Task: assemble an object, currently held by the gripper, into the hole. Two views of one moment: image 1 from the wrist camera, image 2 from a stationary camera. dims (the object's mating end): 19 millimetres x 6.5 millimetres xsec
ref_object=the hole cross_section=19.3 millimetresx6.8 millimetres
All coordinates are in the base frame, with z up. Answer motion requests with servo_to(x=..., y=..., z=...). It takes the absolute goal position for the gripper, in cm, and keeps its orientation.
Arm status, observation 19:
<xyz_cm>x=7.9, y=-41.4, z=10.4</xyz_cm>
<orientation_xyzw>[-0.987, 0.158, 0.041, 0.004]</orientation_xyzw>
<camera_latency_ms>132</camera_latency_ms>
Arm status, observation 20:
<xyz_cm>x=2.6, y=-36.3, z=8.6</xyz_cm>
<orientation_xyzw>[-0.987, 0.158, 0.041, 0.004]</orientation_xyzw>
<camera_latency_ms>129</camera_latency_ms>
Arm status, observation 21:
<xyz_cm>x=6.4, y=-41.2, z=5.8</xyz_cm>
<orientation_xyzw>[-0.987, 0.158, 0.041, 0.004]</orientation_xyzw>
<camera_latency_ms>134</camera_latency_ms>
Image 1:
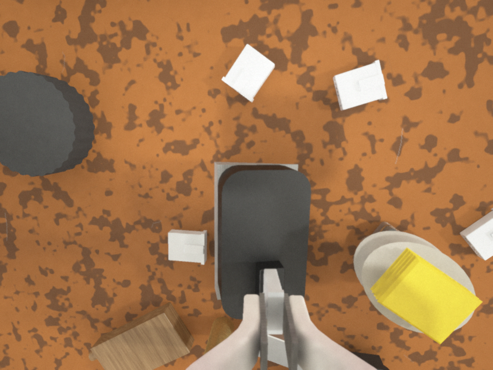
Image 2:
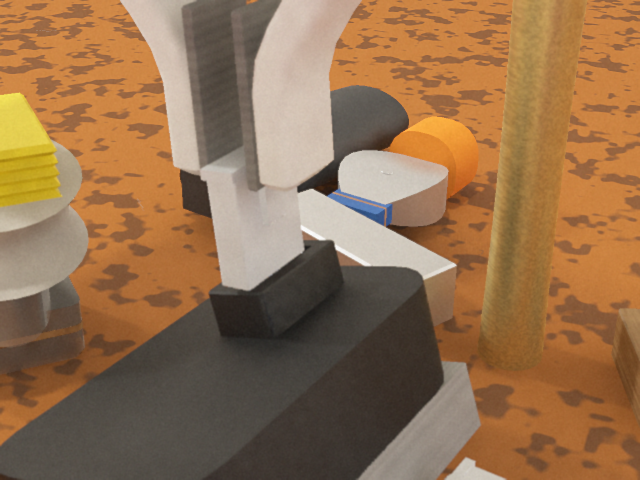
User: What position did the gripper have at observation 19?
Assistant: x=7.9, y=-41.4, z=10.4
